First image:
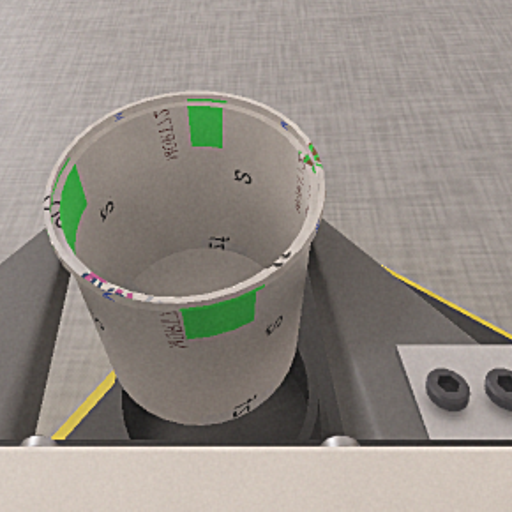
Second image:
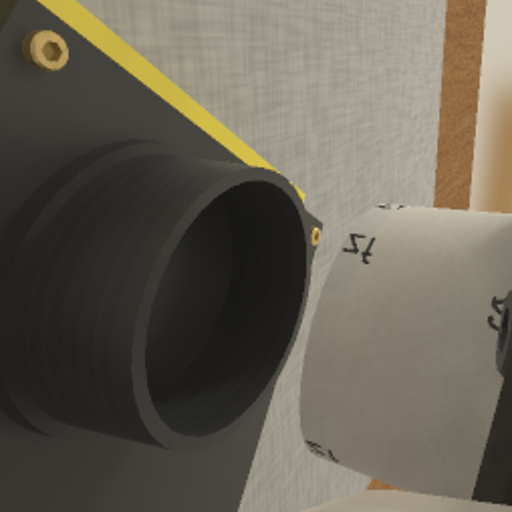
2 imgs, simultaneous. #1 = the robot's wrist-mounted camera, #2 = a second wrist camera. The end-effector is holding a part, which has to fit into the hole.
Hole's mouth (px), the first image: (214, 385)
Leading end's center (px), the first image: (202, 325)
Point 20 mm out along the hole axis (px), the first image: (203, 329)
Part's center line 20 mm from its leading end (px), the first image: (193, 261)
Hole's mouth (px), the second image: (244, 303)
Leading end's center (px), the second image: (362, 324)
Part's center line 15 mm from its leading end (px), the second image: (450, 343)
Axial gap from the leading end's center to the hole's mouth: 21.4 mm
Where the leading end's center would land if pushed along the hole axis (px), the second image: (244, 302)
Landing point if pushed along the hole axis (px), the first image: (213, 385)
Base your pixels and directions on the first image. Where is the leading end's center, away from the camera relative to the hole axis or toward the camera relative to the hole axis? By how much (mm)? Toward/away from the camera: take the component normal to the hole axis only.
Away, 0.1 mm
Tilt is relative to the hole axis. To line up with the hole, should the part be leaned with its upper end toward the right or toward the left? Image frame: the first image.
Its upper end should be leaned toward the left.
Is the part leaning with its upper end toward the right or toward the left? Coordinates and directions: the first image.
Its upper end is leaning toward the right.
